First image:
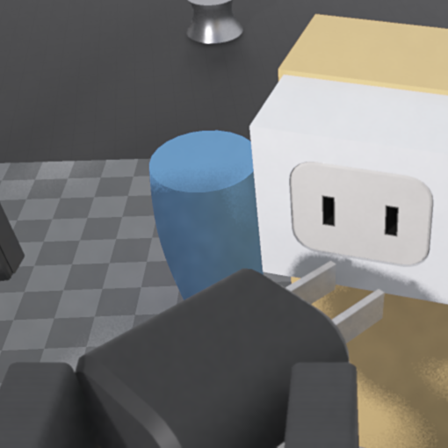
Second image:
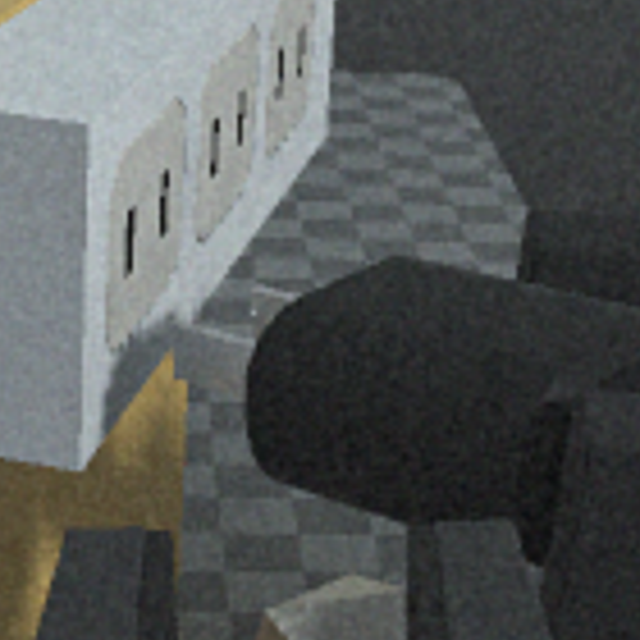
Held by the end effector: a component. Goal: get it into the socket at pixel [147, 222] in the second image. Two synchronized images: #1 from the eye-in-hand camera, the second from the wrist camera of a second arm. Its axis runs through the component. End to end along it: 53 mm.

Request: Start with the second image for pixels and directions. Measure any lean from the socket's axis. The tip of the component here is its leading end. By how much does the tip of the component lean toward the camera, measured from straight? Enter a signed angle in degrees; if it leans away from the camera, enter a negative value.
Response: -29°
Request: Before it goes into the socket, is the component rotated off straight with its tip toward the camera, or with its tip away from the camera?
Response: It's rotated with its tip away from the camera.
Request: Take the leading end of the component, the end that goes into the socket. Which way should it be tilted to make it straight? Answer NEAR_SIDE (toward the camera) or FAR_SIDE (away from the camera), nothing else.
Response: NEAR_SIDE
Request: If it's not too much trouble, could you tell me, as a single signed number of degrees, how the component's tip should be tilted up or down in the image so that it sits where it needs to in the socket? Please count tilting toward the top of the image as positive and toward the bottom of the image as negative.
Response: -5°
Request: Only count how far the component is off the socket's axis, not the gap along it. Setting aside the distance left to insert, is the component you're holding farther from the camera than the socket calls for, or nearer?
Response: Farther
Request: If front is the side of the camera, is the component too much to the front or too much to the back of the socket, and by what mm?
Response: Too much to the back, 6.0 mm.
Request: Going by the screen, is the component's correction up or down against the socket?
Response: The correction is up on the screen.
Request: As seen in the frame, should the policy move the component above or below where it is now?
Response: Above
